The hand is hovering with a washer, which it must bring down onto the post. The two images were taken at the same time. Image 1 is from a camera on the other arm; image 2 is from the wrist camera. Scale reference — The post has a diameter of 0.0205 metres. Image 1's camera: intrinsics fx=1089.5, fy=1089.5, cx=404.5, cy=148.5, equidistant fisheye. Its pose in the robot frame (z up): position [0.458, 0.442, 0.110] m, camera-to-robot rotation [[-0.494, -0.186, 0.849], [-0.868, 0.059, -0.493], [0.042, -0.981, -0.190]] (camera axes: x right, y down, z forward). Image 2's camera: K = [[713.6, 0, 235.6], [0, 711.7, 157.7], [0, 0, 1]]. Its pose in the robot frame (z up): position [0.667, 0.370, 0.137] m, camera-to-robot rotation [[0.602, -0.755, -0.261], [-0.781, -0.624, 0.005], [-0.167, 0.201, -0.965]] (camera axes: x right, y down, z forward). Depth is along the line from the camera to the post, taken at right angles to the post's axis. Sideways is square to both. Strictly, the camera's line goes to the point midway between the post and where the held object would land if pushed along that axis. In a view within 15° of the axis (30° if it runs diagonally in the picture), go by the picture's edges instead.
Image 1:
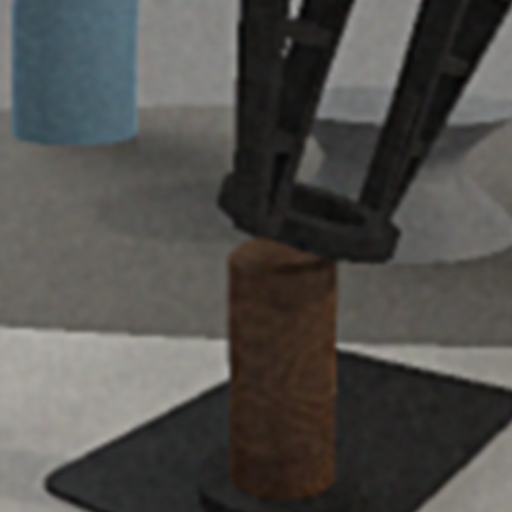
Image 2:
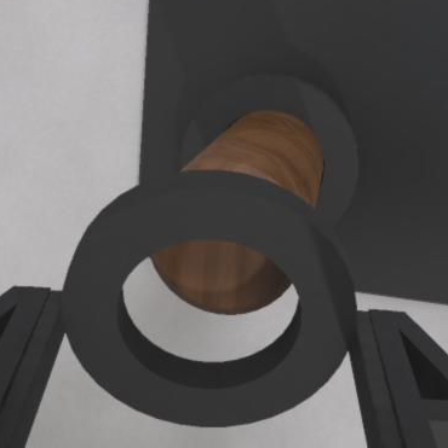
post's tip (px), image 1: (283, 249)
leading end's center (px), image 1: (305, 228)
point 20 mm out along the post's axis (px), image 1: (285, 142)
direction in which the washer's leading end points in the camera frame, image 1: [-0.31, 0.94, 0.13]
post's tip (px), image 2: (221, 243)
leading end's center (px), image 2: (210, 293)
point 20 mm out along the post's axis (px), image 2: (183, 308)
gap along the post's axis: 4.7 mm
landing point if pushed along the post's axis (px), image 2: (218, 279)
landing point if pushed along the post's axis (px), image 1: (304, 253)

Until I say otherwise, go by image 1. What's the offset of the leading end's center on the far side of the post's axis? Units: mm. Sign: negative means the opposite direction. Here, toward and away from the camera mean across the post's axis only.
-2.6

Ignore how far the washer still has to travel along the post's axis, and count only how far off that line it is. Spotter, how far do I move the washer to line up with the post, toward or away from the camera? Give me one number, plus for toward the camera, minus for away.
-2.6 mm

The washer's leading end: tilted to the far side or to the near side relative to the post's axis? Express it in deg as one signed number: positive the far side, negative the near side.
-1

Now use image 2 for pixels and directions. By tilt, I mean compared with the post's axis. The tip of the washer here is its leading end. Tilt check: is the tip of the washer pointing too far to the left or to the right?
left

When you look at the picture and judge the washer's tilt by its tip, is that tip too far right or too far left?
The tip is too far left.
